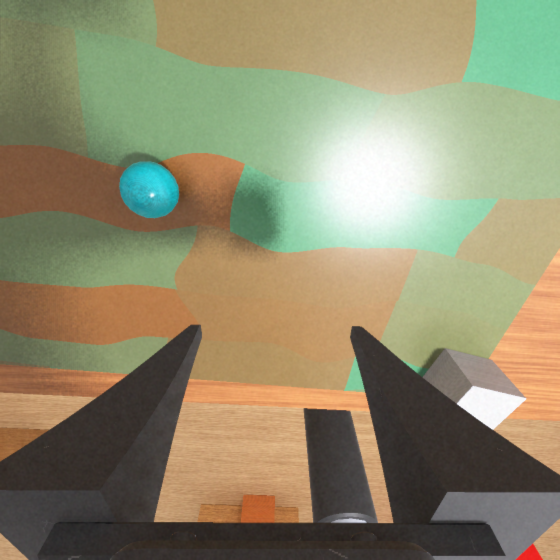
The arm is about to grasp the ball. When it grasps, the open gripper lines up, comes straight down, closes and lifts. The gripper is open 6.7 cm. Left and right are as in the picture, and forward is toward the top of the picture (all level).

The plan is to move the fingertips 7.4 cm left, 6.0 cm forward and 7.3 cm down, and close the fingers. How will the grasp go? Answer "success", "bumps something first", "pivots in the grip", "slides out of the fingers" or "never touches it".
slides out of the fingers

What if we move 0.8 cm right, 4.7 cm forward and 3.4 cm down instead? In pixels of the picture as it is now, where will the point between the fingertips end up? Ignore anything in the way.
(293, 206)

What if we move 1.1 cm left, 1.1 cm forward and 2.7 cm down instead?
(255, 279)

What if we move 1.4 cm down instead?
(276, 311)

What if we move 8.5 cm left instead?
(87, 330)

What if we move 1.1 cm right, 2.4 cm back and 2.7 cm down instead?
(295, 332)

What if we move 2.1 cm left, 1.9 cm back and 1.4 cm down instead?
(237, 342)

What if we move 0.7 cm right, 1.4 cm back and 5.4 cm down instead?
(288, 293)
